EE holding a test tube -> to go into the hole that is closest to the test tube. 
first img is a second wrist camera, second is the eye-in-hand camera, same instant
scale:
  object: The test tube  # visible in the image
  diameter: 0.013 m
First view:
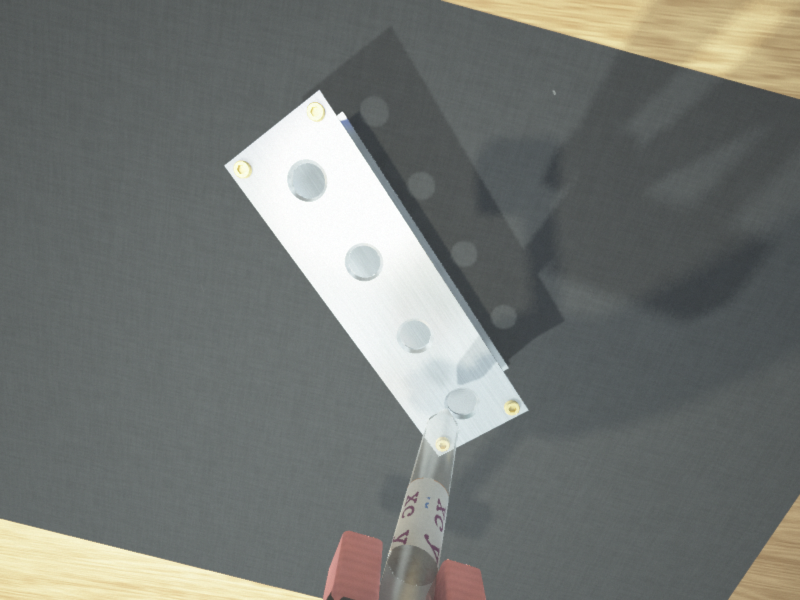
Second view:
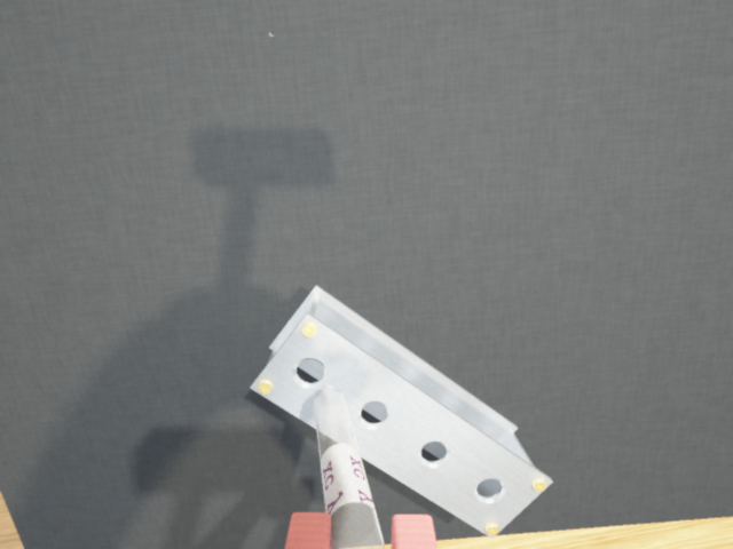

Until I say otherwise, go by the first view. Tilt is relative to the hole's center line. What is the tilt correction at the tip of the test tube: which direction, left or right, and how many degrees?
Left, 10°
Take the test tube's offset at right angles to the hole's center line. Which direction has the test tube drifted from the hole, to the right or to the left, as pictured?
It has drifted to the left.
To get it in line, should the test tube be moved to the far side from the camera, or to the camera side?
To the far side from the camera, 4.5 mm.
